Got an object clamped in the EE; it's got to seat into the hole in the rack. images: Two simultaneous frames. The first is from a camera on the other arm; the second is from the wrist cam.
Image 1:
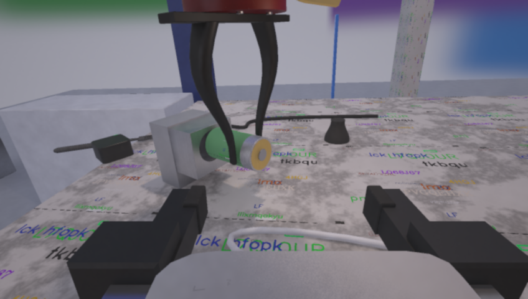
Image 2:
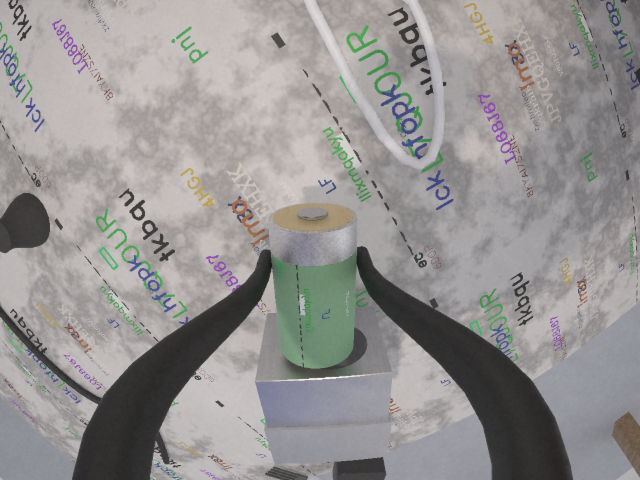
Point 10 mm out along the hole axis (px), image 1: [218, 147]
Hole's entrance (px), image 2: [330, 344]
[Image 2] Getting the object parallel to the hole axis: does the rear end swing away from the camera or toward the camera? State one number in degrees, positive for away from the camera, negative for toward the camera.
1
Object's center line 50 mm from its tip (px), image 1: [252, 152]
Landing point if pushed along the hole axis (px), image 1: [215, 142]
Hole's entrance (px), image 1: [211, 145]
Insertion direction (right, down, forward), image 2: [0.06, 0.92, 0.38]
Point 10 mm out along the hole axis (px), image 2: [329, 327]
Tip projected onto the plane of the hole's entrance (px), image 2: [317, 348]
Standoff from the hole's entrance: 3 mm
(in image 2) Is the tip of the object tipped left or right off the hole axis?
Left
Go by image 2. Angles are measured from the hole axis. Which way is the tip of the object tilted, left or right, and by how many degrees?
Left, 2 degrees
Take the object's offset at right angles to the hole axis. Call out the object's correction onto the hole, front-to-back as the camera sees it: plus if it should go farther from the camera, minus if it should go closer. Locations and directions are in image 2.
+2 mm
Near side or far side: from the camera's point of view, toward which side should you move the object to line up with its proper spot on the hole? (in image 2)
Far side
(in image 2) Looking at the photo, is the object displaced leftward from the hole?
Yes
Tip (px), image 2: [316, 343]
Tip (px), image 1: [217, 142]
